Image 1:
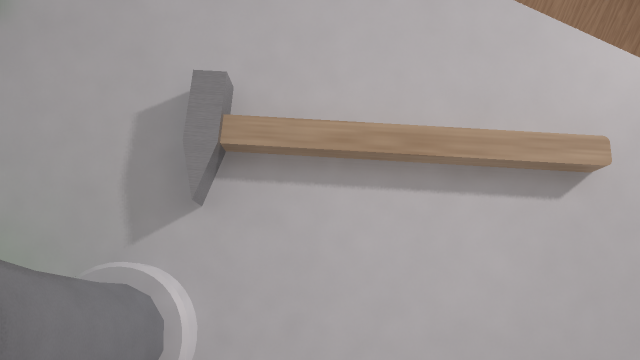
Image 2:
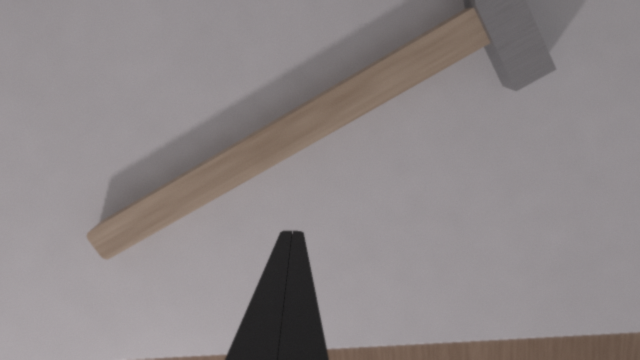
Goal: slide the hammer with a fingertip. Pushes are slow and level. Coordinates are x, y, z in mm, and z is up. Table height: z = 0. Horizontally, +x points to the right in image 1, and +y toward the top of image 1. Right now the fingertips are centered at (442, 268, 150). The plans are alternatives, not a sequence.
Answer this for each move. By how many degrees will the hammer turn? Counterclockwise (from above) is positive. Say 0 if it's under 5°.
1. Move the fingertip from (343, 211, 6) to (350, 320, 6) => 48
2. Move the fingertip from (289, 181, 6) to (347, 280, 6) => 9
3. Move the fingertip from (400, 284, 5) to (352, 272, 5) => -8
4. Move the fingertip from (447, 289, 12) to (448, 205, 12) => -28
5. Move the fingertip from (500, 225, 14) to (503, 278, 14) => 12
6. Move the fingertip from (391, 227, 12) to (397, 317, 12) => 47
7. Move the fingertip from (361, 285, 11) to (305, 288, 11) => 23
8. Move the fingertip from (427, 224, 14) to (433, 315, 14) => 35
